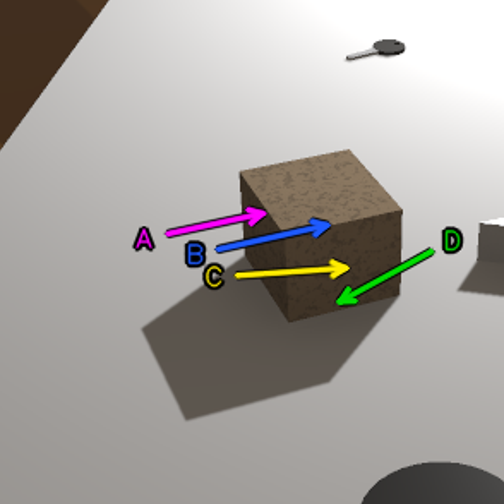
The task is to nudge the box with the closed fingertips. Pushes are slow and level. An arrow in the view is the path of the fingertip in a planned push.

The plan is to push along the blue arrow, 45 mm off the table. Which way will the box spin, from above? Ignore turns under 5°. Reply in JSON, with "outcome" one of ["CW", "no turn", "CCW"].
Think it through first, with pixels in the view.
The push goes from [218, 249] to [327, 225].
In the view, it goes mostly right.
The center of mass is at [319, 233]. Projected to the push's height, it's at [319, 203].
The push's line passes below the center of mass.
Pushing right, below the center of mass, turns it counterclockwise.
Answer: {"outcome": "CCW"}
